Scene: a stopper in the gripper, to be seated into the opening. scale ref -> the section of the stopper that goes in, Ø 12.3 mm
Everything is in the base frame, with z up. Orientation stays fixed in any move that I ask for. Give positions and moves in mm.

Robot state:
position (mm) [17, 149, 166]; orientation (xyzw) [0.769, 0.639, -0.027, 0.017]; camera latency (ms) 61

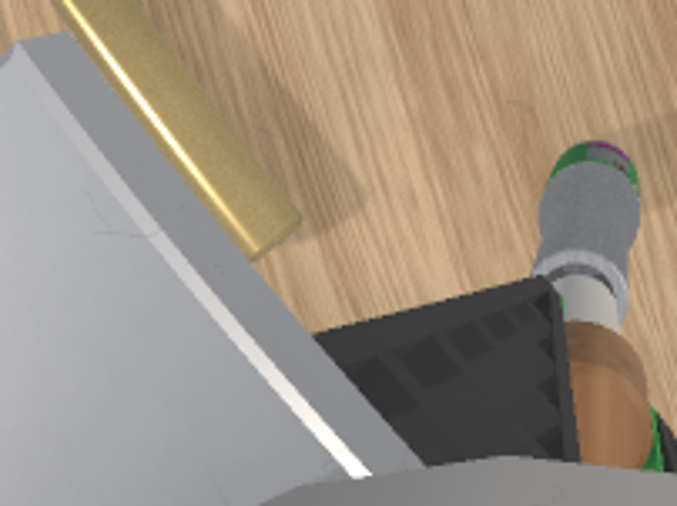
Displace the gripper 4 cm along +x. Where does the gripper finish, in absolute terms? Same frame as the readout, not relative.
[57, 149, 166]
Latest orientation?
[0.769, 0.639, -0.027, 0.017]
